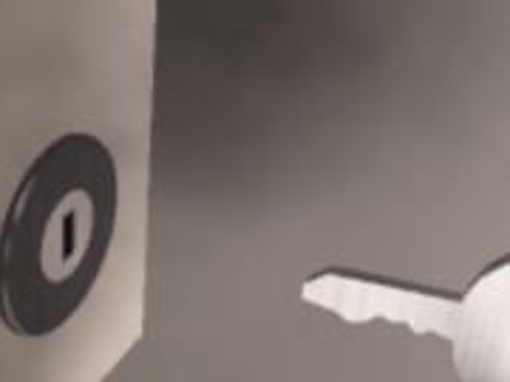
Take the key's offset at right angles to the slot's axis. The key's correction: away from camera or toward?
Away from the camera.
